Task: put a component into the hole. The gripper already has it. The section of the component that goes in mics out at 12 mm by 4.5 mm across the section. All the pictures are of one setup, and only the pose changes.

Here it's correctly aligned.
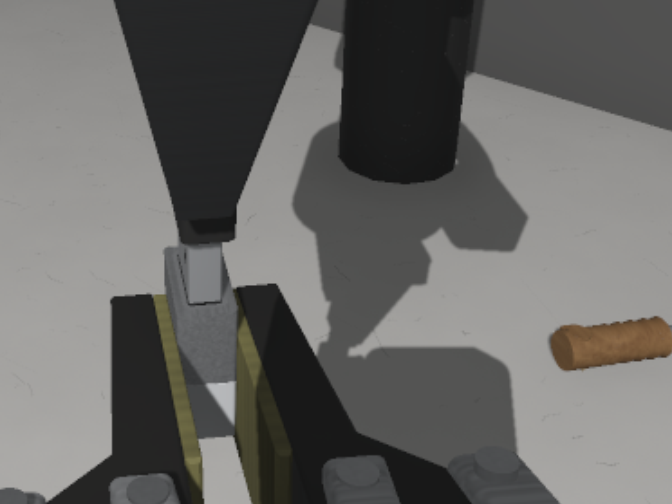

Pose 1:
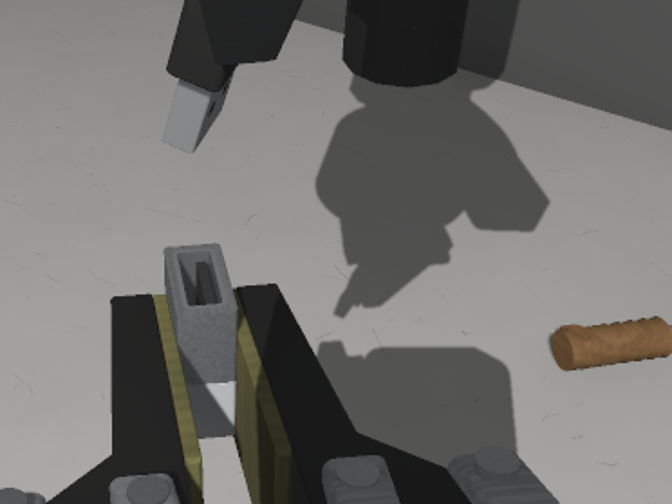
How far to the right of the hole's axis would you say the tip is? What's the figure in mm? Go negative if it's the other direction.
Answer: -0.8
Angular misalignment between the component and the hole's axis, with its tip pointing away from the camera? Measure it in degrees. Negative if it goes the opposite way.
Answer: 8
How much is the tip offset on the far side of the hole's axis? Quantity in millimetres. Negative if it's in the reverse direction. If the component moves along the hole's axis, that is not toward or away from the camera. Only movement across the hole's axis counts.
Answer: 4.7

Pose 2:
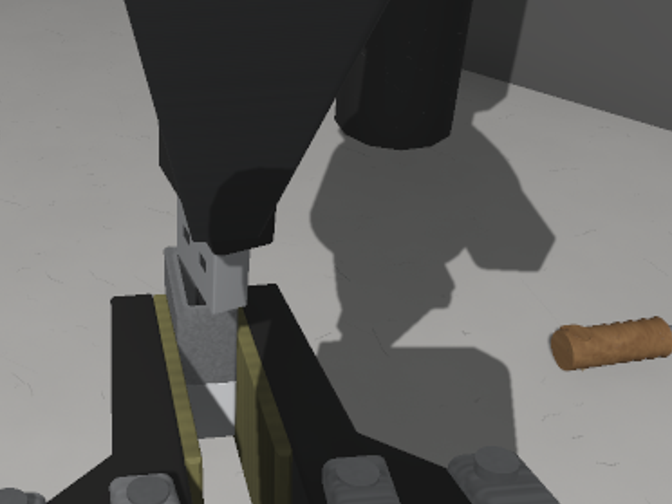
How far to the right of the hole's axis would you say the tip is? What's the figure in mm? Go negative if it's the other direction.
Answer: 1.5
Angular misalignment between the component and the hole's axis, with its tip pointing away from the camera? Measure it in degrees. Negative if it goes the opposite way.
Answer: 6
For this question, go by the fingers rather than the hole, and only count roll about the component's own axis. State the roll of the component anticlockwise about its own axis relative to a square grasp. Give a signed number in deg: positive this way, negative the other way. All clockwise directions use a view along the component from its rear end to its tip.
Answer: 14
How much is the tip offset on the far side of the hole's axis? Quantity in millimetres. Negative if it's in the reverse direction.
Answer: -14.7

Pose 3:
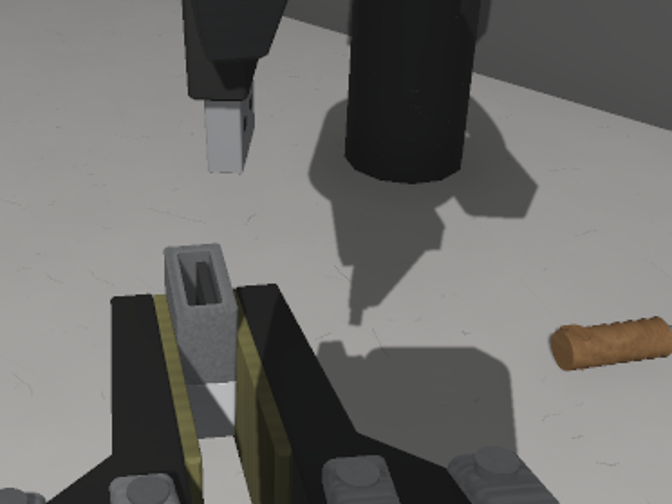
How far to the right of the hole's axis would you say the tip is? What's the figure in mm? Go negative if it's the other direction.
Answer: 4.4
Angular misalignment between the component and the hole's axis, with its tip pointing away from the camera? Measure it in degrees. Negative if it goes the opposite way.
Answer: 0
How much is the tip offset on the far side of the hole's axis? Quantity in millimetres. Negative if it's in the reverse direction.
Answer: 1.8

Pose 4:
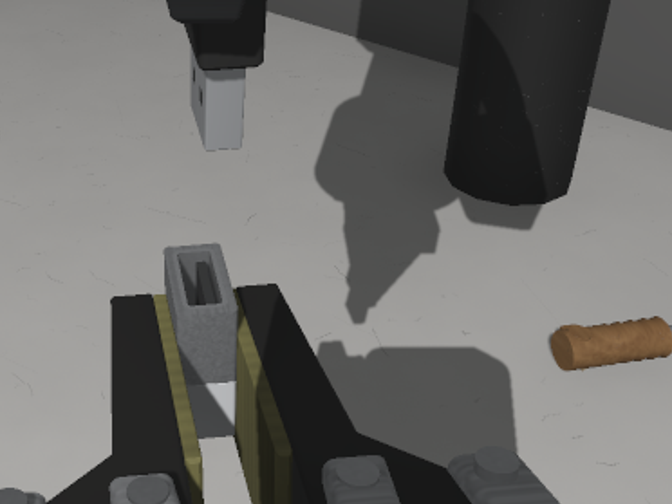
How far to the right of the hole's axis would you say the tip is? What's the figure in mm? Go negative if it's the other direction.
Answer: 2.1
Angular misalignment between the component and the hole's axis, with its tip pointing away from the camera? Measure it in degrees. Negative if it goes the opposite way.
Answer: 1
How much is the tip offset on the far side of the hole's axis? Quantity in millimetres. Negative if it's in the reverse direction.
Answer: -5.2
